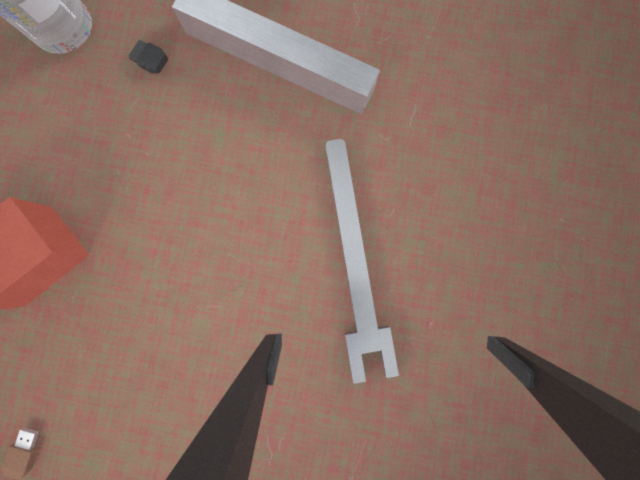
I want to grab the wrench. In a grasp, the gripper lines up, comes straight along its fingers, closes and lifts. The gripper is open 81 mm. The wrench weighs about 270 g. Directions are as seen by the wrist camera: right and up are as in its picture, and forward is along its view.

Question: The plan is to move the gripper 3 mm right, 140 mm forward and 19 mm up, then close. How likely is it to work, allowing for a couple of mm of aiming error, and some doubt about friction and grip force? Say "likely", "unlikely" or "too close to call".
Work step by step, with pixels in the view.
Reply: Open fingertips: (305, 265) and (405, 266)
Their height above the table: 6 mm
Way in: clear.
The fingers overlap it by 4 mm from their tips.
Width at the pads: 17 mm
Once gripped, the pads press on it about 10° from head-on.
Weight: about 270 g
Center of mass: (356, 267)
The pads can hold that.
Answer: likely

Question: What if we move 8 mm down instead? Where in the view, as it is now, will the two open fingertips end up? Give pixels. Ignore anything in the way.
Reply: (282, 359) and (486, 361)

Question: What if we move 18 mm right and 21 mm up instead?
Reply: (328, 287) and (532, 289)

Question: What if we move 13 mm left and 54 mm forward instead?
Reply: (269, 310) and (415, 312)
